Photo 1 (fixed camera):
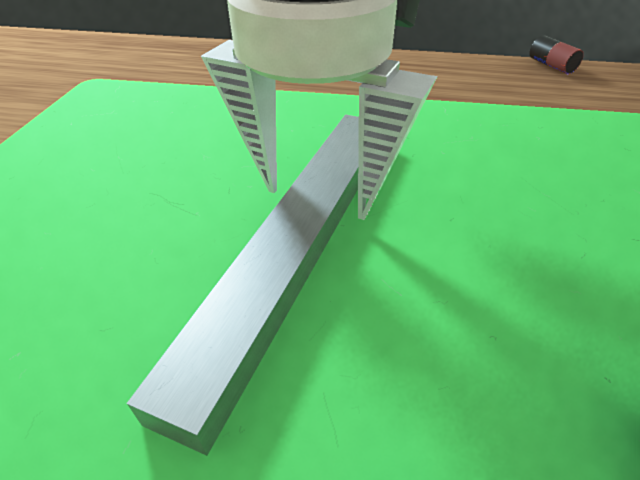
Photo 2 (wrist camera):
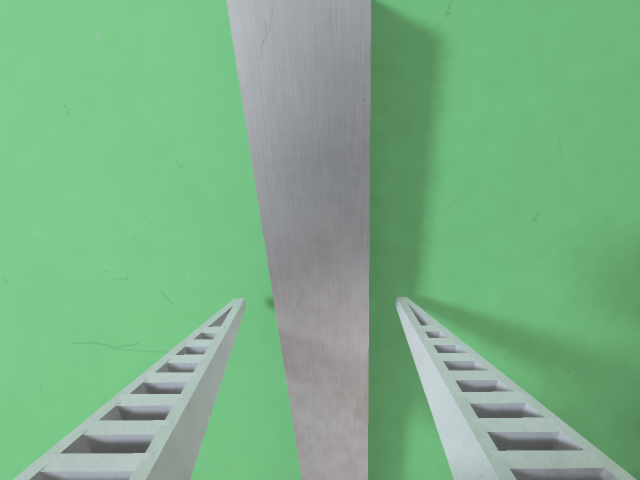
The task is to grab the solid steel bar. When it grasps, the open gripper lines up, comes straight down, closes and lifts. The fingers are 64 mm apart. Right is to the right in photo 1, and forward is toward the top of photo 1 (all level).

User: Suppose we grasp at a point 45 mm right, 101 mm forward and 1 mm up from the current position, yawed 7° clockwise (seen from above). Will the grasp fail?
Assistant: Yes
